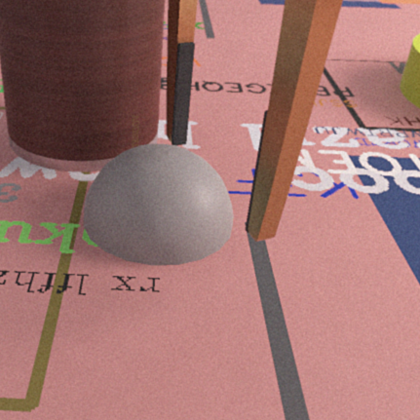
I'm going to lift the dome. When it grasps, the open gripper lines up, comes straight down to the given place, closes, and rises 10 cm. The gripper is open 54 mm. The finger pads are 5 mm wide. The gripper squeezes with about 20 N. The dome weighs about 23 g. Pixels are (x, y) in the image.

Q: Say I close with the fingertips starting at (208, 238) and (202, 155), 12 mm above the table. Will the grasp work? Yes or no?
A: No
